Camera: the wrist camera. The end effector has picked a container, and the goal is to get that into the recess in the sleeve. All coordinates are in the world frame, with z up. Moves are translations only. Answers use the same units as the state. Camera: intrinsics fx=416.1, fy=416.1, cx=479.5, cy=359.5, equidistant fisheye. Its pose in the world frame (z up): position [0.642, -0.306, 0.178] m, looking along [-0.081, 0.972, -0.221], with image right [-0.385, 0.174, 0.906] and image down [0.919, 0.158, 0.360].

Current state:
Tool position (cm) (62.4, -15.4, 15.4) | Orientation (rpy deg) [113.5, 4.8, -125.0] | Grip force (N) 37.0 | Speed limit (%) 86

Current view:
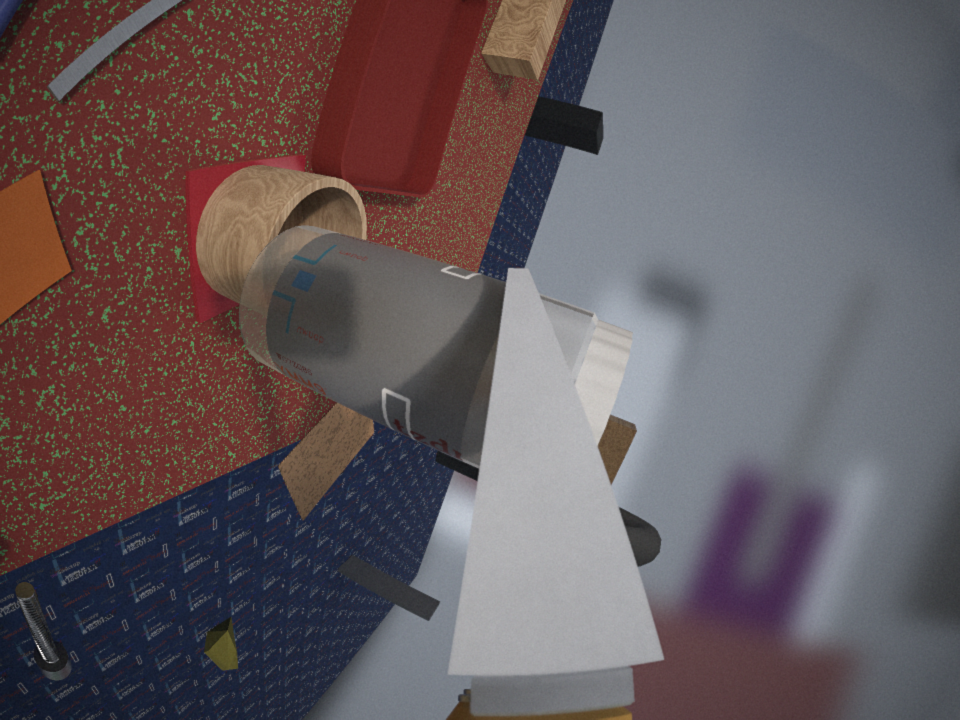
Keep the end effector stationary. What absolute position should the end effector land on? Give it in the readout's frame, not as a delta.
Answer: (62.4, -15.4, 15.4)

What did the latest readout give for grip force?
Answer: 37.0 N
